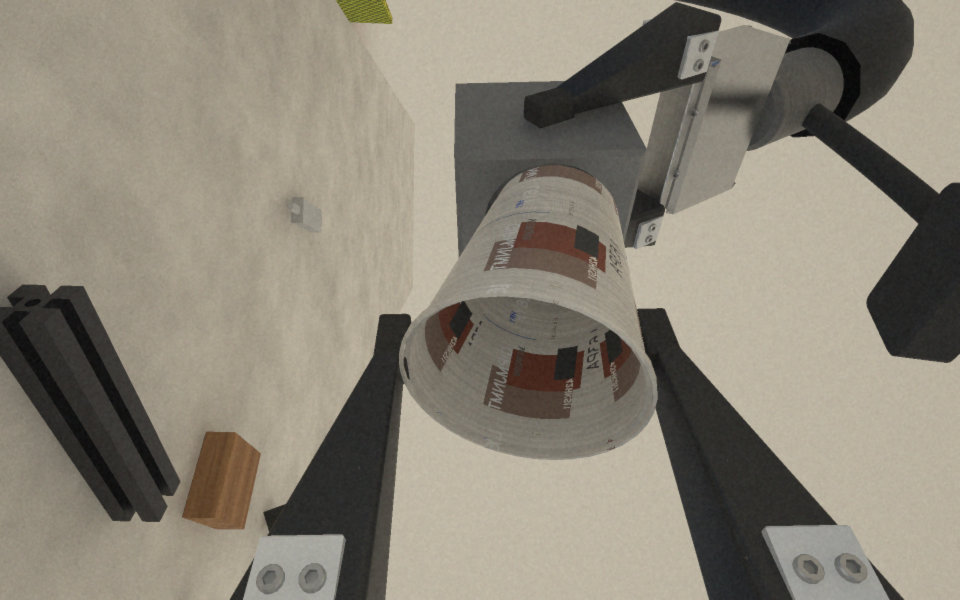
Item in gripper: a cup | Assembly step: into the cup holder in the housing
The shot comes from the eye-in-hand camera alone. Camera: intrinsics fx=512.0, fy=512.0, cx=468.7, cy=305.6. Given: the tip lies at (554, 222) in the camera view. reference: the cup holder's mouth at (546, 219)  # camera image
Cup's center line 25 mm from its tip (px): (546, 261)
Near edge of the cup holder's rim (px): (534, 166)
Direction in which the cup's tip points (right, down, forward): [0.23, -0.68, 0.70]
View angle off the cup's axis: 34°
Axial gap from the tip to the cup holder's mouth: 16 mm
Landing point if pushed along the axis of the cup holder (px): (549, 199)
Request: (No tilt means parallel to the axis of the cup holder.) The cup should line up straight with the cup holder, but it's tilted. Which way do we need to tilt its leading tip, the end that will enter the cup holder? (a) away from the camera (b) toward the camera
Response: b
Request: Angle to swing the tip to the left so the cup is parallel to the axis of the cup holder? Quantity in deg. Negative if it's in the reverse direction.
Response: 13
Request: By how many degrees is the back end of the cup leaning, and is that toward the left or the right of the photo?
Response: 13°, toward the left.
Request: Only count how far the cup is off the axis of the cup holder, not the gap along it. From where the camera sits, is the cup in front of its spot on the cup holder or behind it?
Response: in front
